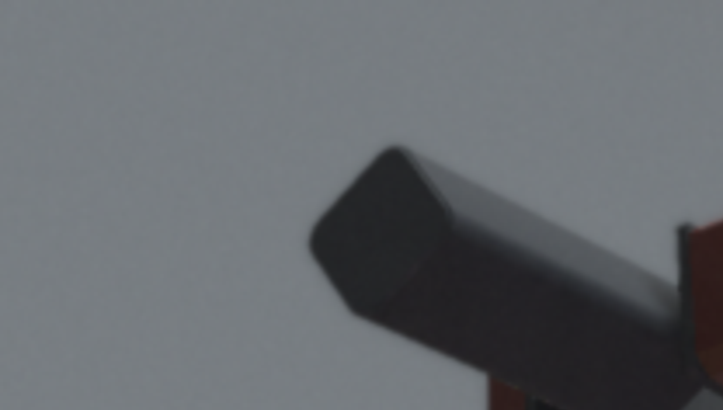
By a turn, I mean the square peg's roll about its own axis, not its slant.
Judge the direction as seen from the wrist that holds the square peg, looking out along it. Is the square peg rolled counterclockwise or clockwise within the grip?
clockwise
